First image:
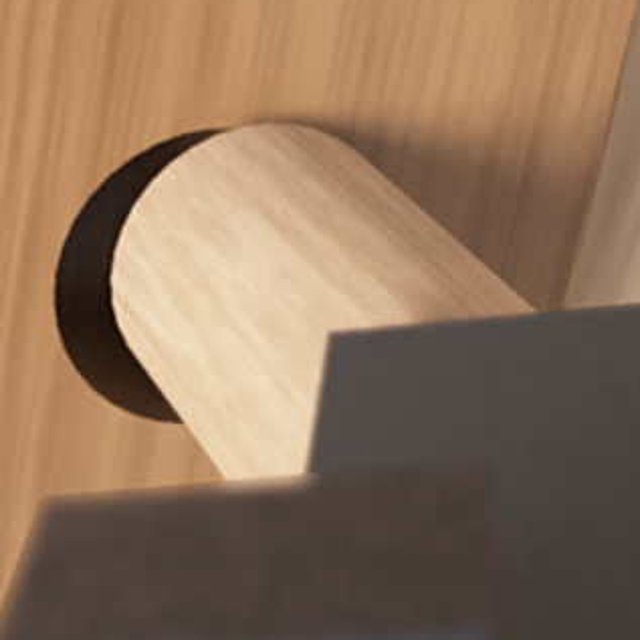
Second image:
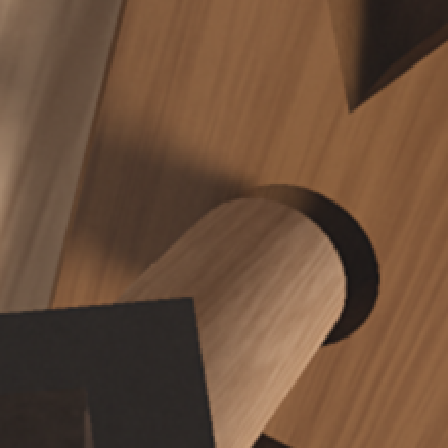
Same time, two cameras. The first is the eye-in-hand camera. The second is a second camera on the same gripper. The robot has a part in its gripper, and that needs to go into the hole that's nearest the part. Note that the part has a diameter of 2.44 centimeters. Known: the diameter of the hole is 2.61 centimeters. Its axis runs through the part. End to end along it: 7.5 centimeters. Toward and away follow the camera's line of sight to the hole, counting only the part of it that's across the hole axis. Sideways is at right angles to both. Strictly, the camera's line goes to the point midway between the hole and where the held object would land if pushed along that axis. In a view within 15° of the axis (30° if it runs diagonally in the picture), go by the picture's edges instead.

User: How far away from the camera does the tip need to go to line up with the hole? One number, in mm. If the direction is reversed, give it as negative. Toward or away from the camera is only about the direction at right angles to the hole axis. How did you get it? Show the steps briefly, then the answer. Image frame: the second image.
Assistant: The second image: tip at (262, 277), hole at (290, 268)
The first image: tip at (257, 264), hole at (210, 279)
Let g be the gap along the axis, d the offset away from the second image's camera, and s the offset to the right in the second image
s ≈ -2.4 mm
In the second image it looks 3.4 mm out along the axis: 0.54 g + 0.84 d + 0.01 s = 3.4
In the first image it looks 1.6 mm out along the axis: 0.49 g - 0.41 d - 0.77 s = 1.6
Solving: g = 1.9 mm, d = 2.9 mm
Final answer: -2.9
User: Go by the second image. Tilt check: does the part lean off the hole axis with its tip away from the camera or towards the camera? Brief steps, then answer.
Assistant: If it were straight, the part would be seen about 34° from end-on
It's seen about 32° from end-on
Its back end leans 34 - 32 = 2° towards the camera, so its tip points away from the camera
Final answer: Away
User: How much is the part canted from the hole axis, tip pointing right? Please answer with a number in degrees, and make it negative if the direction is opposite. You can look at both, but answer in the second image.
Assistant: 1
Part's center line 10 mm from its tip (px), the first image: (303, 315)
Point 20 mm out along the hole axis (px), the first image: (300, 378)
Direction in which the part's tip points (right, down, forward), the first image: [-0.46, -0.39, 0.80]
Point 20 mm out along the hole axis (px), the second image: (240, 335)
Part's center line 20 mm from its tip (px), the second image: (209, 339)
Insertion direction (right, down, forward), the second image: [0.45, -0.44, 0.78]
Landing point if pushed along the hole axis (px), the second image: (266, 271)
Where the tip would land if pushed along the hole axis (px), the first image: (249, 256)
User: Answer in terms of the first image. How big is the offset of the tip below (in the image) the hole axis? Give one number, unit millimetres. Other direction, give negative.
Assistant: -1.4
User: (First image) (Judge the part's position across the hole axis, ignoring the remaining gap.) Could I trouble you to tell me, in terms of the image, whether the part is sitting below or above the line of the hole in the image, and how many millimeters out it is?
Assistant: Above, 1.4 mm
